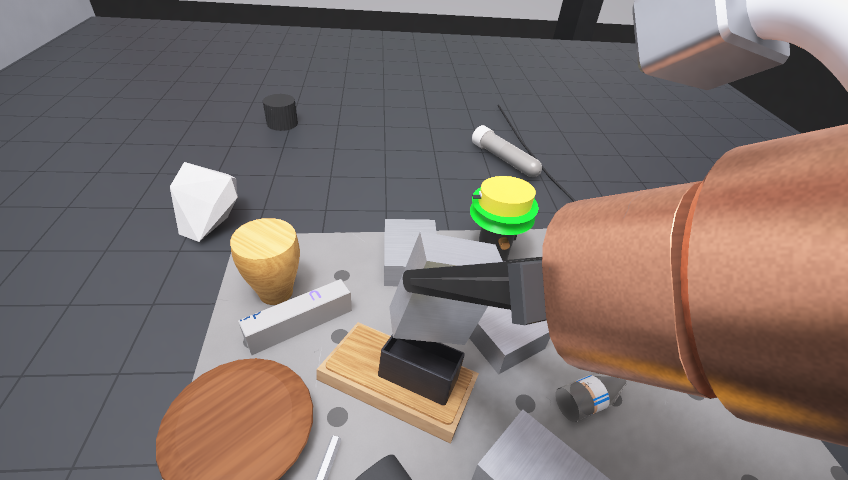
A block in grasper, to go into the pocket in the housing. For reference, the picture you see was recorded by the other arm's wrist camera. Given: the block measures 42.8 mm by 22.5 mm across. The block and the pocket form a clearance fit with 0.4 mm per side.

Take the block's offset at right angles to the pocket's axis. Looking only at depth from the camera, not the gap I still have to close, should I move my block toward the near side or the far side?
Toward the far side.
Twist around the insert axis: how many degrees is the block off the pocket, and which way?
33°, counterclockwise
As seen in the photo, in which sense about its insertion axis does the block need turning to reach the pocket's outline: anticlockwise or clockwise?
clockwise
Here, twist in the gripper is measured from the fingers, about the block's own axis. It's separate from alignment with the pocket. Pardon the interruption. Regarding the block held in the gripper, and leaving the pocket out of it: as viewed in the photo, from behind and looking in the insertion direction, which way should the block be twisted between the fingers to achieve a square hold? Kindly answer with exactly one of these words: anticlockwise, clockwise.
anticlockwise
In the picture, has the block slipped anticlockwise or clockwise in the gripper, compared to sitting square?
clockwise
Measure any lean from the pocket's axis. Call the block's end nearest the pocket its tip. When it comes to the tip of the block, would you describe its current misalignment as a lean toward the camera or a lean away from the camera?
Away
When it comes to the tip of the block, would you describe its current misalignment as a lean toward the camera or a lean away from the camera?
Away
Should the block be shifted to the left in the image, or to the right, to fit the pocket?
It should be shifted to the right.
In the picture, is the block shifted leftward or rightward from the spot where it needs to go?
It's shifted leftward.
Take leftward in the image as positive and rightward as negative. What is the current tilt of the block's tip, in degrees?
11°
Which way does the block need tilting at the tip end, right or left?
Right
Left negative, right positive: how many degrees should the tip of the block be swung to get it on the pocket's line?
11°
